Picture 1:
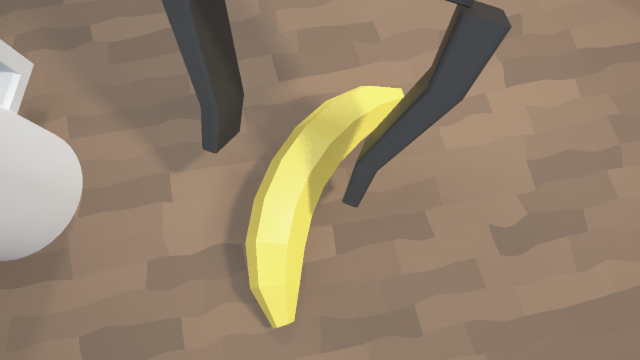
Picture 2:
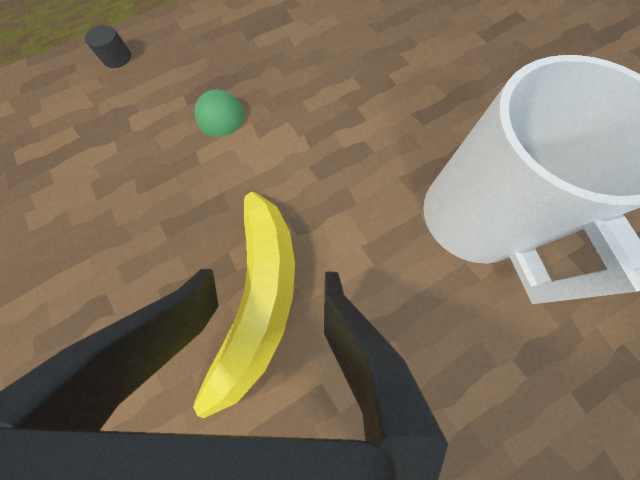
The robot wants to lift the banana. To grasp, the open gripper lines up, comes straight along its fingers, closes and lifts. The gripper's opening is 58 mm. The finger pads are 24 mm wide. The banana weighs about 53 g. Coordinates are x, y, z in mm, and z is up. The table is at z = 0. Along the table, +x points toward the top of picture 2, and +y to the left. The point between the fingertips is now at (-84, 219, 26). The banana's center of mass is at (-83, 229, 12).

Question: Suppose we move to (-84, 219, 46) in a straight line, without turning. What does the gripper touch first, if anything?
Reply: Nothing
